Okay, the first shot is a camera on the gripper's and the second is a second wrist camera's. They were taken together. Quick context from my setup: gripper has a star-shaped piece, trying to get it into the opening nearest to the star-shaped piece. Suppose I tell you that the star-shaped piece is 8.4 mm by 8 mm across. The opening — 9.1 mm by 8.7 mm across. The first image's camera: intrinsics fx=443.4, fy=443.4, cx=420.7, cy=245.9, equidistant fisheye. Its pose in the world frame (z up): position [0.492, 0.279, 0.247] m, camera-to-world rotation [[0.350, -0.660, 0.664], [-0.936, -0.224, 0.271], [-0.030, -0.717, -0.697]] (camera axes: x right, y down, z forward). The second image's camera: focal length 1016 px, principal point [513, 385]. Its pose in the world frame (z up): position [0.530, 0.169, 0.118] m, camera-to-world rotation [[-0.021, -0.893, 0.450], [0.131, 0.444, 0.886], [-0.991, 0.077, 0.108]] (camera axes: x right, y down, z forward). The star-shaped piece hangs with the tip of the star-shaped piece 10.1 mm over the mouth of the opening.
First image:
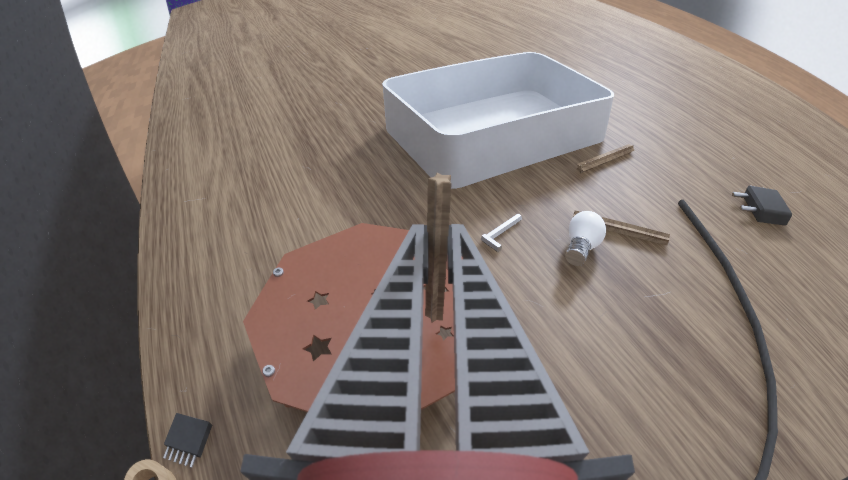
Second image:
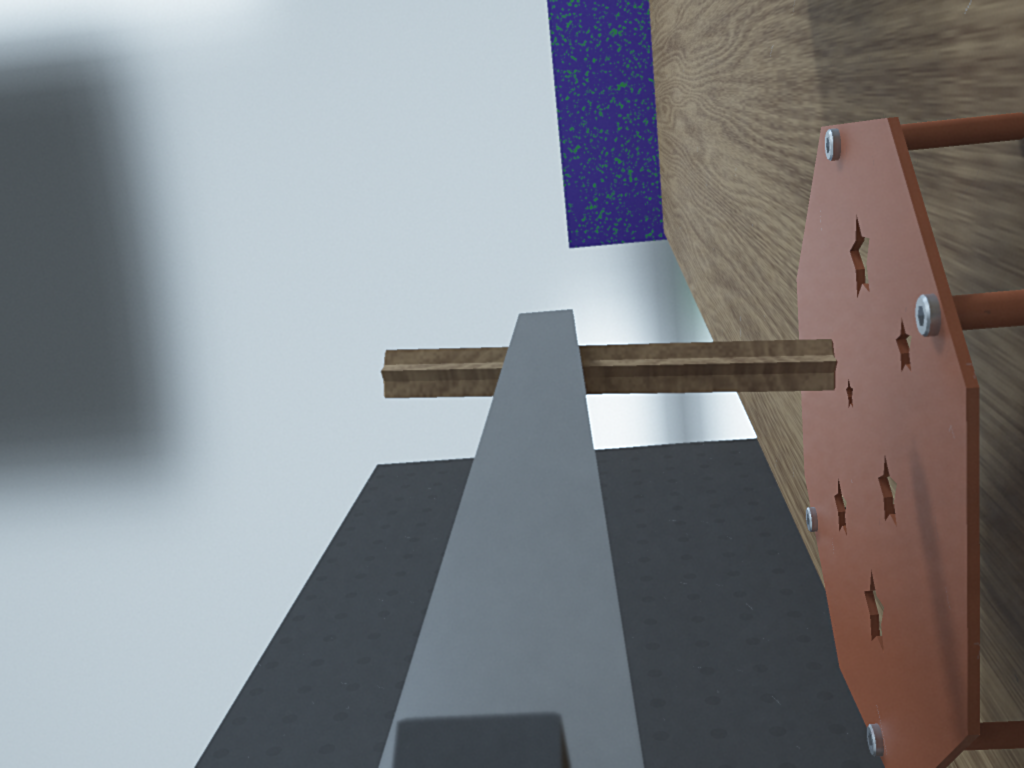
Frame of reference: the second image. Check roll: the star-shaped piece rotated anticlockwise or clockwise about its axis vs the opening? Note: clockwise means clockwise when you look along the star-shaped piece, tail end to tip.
clockwise
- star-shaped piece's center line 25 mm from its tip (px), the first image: [436, 278]
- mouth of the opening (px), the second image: [904, 347]

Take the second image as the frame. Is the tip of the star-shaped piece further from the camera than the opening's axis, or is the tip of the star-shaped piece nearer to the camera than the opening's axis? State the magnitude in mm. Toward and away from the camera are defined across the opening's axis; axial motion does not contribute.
4.7 mm further

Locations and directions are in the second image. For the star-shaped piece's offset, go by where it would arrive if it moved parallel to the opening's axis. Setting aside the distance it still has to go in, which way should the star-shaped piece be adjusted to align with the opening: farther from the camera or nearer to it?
Nearer
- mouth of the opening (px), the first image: [445, 332]
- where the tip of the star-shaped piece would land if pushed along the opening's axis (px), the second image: [897, 361]

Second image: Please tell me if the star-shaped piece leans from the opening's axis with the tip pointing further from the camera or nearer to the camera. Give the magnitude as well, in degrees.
0°
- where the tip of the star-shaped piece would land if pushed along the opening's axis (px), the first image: [434, 329]
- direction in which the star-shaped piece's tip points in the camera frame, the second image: [0.99, -0.02, -0.11]
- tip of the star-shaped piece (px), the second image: [832, 366]
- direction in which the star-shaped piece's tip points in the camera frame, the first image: [-0.01, 0.75, 0.66]
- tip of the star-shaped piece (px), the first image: [434, 316]

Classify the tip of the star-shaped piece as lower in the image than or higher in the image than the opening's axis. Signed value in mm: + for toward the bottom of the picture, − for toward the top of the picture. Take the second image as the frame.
2.1

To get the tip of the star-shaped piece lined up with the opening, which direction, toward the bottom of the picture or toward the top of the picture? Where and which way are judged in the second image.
up
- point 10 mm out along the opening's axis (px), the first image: [445, 319]
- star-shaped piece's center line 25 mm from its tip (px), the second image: [676, 369]

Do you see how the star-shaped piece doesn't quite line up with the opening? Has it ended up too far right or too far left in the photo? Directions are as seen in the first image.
It's ended up too far left.

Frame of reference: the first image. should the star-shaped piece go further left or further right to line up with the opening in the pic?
further right

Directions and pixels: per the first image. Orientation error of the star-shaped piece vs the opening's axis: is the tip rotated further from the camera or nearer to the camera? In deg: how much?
3° nearer

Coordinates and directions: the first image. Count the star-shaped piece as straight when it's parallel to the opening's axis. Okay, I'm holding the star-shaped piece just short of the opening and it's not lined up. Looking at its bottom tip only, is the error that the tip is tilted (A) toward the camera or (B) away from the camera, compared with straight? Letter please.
A
